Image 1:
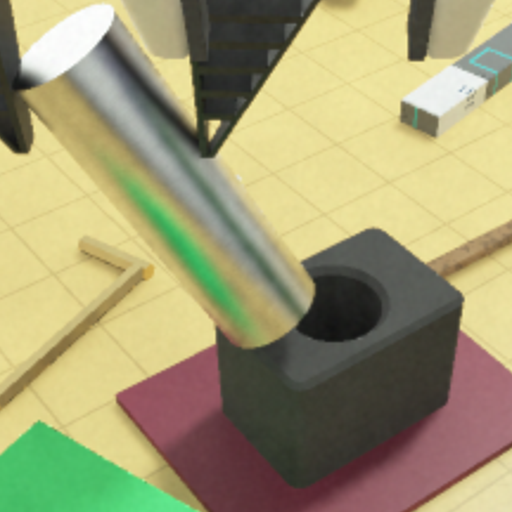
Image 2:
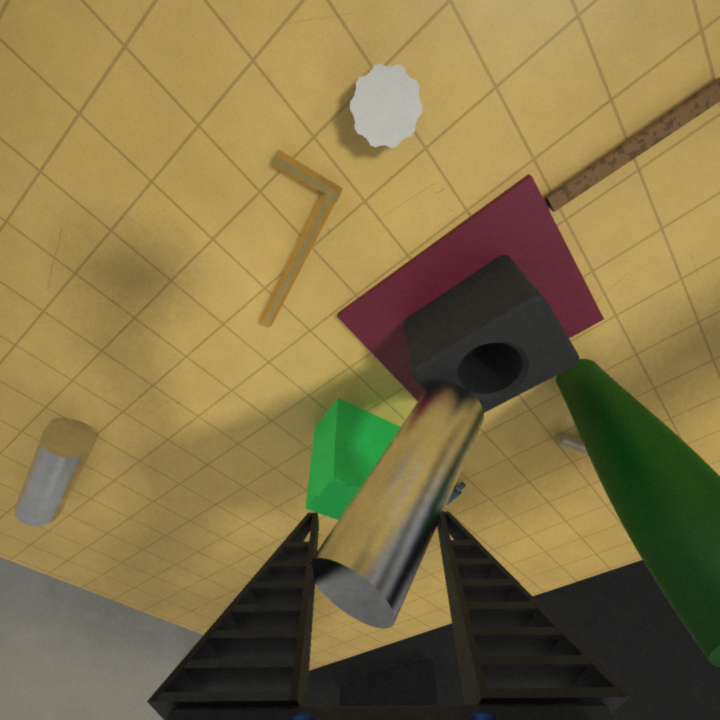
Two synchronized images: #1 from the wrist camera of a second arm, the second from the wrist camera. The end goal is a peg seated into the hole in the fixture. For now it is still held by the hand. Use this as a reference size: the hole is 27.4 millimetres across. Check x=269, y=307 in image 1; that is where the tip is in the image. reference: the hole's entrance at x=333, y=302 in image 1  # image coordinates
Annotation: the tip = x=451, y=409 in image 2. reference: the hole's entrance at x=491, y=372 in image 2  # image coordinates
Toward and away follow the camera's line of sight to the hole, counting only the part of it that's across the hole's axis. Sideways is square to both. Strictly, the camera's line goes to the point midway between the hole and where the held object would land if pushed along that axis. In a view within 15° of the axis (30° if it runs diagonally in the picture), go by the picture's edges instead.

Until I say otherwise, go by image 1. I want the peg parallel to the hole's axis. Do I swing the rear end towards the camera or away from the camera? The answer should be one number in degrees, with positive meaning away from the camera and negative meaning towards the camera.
-1
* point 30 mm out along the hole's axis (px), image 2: x=513, y=422

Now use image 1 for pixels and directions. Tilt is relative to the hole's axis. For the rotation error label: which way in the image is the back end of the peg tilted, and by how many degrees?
Left, 30°

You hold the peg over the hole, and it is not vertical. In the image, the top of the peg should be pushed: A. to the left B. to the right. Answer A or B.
B

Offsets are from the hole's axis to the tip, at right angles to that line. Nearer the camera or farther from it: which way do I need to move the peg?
Farther from it.

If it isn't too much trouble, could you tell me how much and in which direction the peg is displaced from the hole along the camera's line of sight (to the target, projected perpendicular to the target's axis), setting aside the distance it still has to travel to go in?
12.0 mm toward the camera
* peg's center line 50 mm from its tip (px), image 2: x=403, y=497
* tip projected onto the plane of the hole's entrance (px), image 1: x=270, y=332
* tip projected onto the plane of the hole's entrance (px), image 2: x=447, y=395
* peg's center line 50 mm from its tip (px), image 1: x=158, y=168

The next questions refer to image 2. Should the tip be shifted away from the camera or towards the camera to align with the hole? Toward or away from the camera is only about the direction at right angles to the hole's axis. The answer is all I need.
towards

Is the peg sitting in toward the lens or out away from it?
out
